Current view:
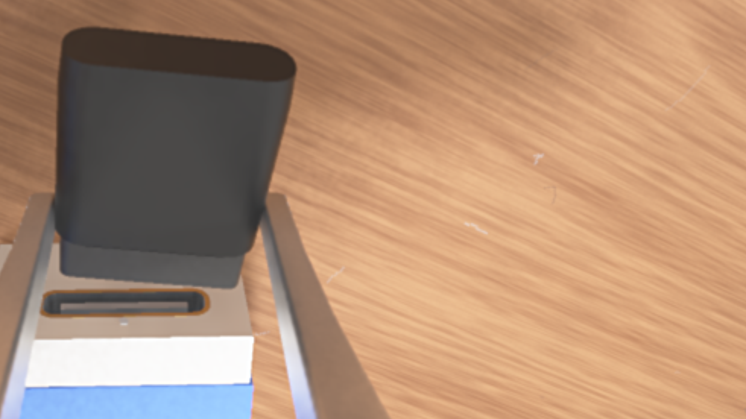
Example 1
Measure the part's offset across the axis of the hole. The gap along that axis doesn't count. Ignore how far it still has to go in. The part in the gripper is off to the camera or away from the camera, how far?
To the camera, 12.2 mm.

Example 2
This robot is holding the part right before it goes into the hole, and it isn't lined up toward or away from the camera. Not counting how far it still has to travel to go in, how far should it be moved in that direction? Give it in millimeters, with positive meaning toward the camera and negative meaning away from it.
-12.2 mm

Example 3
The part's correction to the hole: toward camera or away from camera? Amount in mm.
Away from camera, 12.2 mm.

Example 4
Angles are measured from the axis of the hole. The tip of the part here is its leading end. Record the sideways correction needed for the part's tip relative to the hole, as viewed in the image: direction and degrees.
Right, 6°

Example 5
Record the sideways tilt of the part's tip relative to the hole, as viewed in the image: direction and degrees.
Left, 6°

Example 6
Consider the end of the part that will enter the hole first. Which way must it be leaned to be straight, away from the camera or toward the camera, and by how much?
Toward the camera, 10°

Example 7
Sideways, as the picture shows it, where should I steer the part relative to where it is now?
Further left

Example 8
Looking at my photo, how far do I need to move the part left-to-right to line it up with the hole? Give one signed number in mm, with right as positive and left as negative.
-5.3 mm
